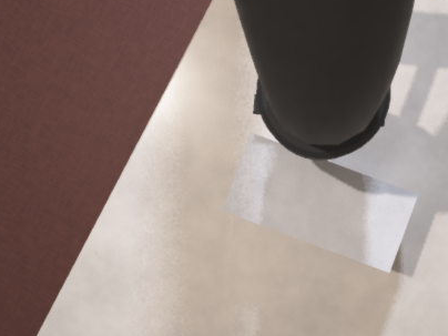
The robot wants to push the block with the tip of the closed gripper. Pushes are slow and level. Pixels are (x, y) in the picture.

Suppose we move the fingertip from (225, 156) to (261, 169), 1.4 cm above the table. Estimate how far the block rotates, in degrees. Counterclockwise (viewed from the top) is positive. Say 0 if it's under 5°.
0
